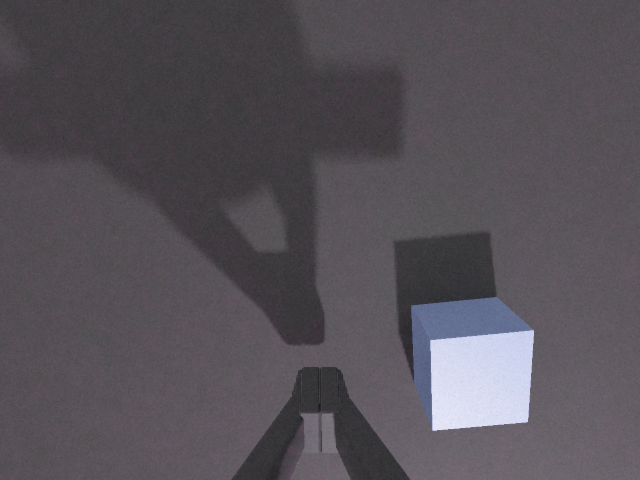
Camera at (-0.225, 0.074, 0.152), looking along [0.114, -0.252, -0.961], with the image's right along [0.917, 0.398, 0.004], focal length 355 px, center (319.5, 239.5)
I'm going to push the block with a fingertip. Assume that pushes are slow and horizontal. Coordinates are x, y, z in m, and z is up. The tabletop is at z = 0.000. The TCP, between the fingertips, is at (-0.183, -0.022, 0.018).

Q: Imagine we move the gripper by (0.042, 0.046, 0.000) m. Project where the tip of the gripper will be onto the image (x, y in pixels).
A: (454, 333)

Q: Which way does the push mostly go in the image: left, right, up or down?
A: right

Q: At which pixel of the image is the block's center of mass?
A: (466, 360)

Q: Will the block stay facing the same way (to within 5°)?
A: No
